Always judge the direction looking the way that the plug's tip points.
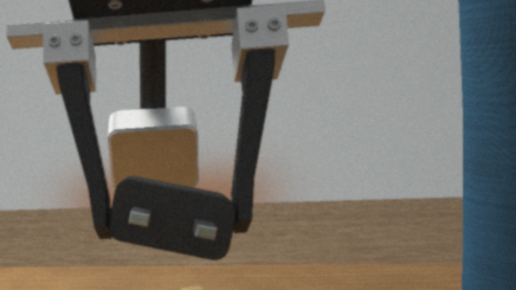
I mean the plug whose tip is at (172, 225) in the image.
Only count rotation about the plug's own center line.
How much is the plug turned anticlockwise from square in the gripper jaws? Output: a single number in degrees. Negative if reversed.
+14
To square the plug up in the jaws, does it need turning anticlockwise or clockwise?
Clockwise
